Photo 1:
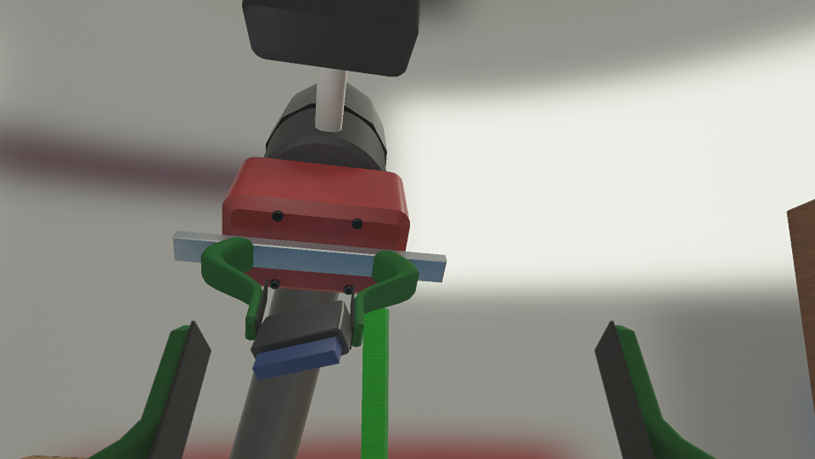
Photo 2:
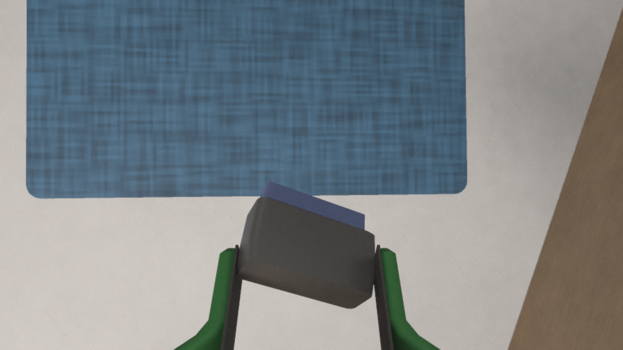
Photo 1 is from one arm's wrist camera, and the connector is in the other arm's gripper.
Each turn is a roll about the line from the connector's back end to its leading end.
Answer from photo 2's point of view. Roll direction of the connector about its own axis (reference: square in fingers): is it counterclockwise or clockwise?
Clockwise
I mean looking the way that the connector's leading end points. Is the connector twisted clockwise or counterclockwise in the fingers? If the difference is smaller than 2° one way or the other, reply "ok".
Clockwise
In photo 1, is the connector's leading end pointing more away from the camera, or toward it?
Toward
